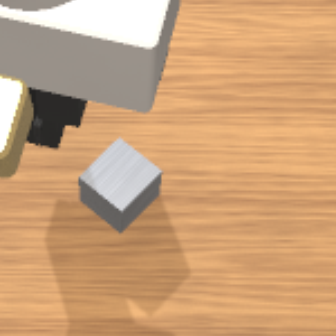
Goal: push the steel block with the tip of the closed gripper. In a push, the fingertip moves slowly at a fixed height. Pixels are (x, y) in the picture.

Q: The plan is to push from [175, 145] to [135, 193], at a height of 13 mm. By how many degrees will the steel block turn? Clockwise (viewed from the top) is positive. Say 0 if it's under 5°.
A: 47
